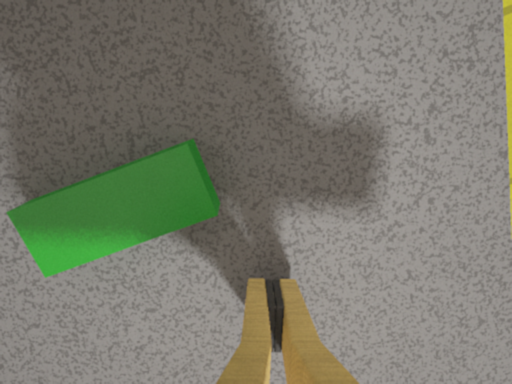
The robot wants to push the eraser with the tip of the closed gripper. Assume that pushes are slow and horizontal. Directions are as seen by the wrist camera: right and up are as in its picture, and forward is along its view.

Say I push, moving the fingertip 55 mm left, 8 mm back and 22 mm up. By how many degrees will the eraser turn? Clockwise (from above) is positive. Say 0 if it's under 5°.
25

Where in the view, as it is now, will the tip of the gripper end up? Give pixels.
[82, 232]
